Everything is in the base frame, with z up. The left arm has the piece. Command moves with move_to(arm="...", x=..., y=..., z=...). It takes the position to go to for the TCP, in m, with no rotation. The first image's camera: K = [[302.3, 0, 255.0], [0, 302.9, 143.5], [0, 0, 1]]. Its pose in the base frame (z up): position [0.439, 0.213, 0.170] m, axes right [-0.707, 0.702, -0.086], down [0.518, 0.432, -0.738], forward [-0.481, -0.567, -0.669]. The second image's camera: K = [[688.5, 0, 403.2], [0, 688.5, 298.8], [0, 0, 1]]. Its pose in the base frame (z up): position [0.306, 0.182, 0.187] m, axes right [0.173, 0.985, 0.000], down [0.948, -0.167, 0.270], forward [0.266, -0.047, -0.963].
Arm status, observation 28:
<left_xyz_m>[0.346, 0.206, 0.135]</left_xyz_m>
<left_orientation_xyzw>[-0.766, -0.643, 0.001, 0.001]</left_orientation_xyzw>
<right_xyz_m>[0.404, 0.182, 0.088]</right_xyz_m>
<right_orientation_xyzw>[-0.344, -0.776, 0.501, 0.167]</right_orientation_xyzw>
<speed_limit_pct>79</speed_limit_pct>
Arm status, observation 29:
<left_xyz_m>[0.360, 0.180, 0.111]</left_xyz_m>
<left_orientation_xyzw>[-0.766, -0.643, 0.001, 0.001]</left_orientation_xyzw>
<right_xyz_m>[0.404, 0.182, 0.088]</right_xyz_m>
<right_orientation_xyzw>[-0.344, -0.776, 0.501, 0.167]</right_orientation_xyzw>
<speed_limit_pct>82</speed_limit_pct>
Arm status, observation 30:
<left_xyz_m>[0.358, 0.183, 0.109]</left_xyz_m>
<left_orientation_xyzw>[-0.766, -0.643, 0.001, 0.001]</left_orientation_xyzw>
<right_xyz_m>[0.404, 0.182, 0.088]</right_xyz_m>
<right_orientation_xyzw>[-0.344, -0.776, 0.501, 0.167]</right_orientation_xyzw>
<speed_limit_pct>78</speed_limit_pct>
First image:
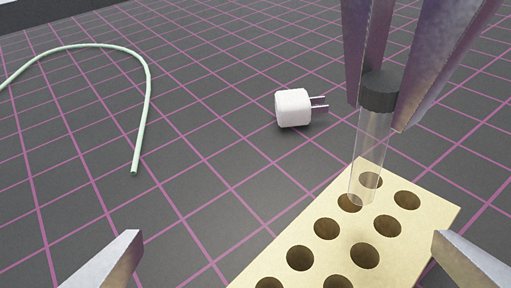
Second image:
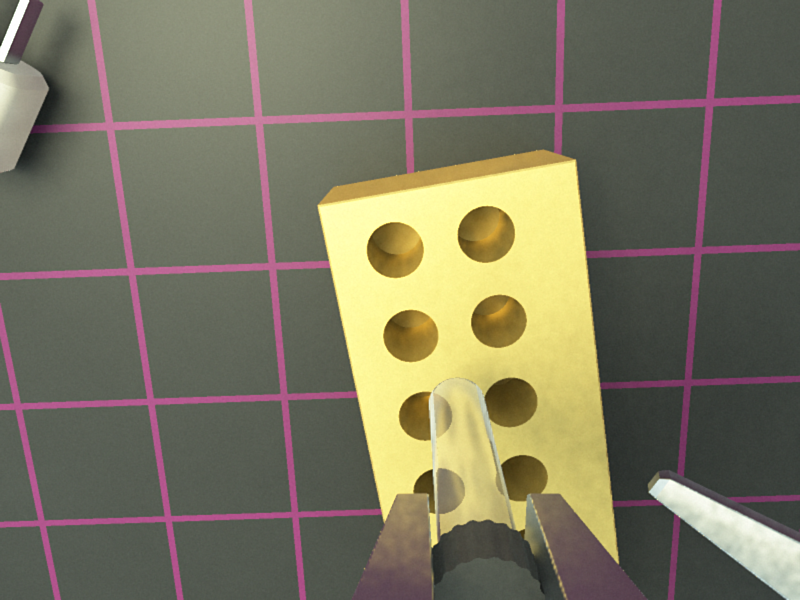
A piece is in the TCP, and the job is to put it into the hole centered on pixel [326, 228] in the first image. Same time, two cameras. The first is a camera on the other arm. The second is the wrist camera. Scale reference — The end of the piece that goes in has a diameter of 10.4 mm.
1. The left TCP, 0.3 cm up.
move_to(arm="left", x=0.358, y=0.183, z=0.112)
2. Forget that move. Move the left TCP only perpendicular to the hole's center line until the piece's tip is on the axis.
move_to(arm="left", x=0.369, y=0.176, z=0.109)
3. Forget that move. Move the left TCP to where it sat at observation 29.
move_to(arm="left", x=0.360, y=0.180, z=0.111)
